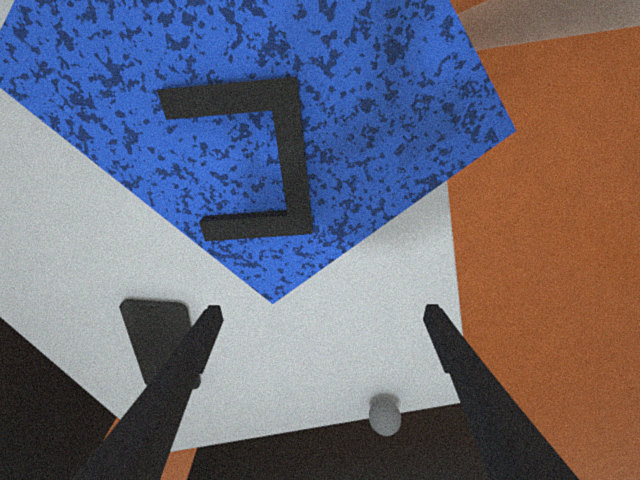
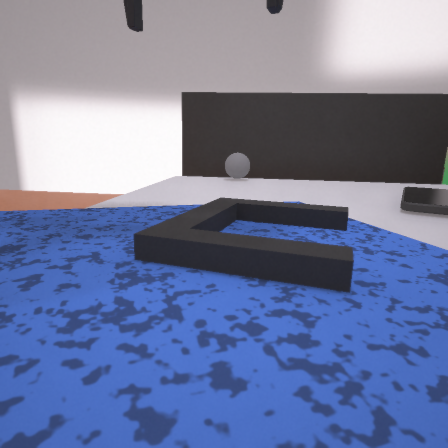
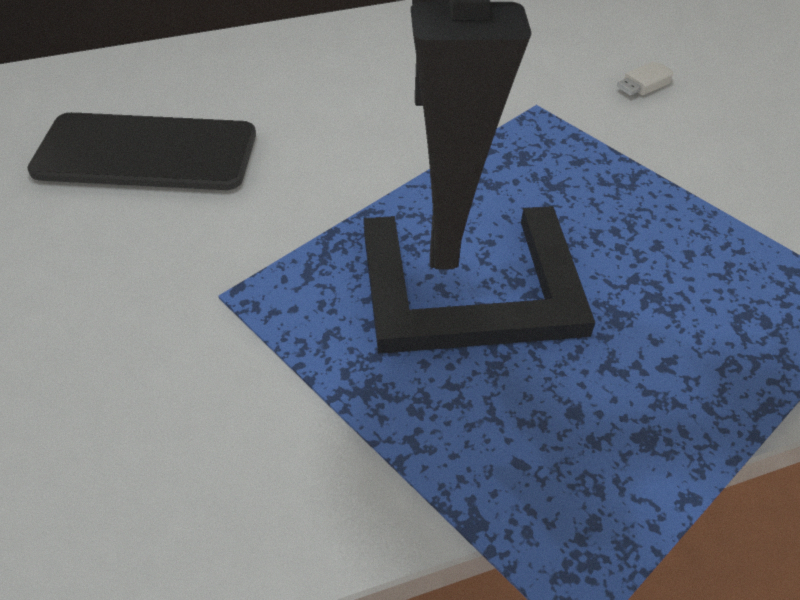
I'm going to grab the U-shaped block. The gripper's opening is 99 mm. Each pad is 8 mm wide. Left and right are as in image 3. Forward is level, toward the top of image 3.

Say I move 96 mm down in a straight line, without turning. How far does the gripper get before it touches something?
All the way
